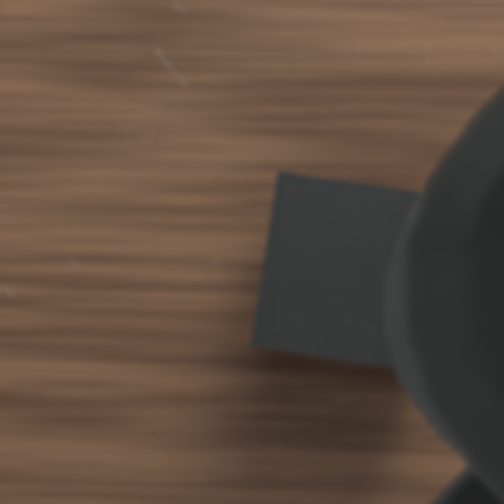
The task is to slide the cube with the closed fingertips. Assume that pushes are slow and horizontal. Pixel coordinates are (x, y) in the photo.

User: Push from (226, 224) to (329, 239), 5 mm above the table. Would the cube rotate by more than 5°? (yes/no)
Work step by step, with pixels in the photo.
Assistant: In the photo, it goes mostly right.
The center of mass is at (350, 274). Projected to the push's height, it's at (349, 278).
The push's line passes above the center of mass.
Pushing right, above the center of mass, turns it clockwise.
Answer: yes
